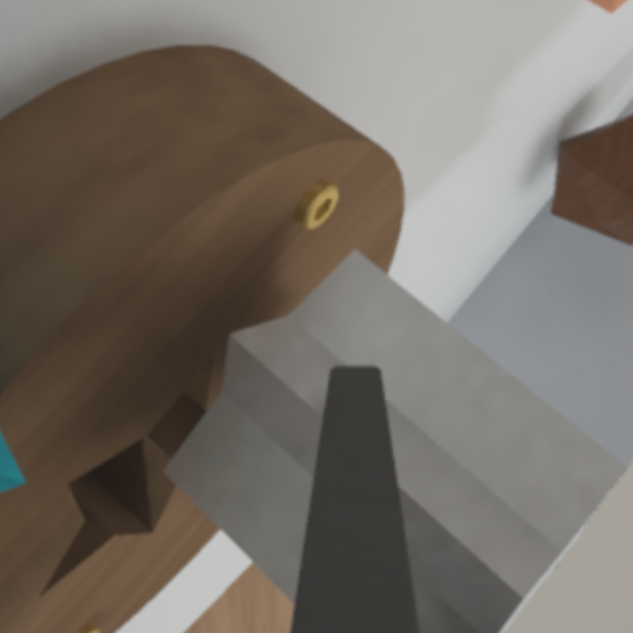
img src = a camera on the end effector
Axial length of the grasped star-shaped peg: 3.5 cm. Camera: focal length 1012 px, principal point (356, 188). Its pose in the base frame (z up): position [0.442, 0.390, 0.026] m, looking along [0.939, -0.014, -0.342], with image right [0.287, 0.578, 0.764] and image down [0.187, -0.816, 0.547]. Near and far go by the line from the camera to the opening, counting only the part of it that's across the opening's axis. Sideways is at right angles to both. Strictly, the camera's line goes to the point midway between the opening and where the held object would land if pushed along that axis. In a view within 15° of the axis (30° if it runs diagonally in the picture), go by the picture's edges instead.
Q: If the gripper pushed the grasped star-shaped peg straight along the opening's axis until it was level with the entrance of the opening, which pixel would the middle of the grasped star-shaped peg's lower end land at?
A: (229, 330)
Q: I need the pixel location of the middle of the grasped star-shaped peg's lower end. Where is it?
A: (273, 366)
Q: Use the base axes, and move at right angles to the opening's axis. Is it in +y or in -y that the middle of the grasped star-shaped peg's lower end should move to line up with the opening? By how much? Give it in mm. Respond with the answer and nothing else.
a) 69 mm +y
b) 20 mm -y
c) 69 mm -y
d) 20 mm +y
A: b
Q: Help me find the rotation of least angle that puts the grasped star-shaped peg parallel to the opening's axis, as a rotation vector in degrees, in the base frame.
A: [-2, 2, 0]
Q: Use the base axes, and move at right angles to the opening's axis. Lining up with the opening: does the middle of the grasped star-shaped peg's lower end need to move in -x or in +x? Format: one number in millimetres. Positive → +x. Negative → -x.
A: 5
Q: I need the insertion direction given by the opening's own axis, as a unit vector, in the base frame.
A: [0.00, 0.00, -1.00]
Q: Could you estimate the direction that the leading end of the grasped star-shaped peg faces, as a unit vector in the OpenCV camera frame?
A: [-0.74, -0.57, 0.37]
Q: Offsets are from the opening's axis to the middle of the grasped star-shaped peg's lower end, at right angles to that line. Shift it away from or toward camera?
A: Away
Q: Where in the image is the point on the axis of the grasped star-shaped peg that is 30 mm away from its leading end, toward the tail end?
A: (491, 562)
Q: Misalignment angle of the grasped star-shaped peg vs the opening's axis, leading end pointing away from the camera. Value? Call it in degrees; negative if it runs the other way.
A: 1
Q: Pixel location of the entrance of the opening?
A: (148, 474)
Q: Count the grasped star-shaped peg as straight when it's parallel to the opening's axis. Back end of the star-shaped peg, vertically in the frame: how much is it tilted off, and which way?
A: 2°, down
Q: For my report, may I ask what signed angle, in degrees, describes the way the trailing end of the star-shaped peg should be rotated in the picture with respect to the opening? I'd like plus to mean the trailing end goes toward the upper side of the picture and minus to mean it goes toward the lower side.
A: +2°
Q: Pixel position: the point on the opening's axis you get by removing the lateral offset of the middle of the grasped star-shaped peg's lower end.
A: (188, 511)
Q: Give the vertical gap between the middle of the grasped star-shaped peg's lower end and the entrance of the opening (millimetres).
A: 7 mm
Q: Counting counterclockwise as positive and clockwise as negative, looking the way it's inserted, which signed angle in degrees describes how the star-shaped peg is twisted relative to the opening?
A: -10°
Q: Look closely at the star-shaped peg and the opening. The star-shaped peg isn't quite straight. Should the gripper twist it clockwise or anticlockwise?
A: anticlockwise
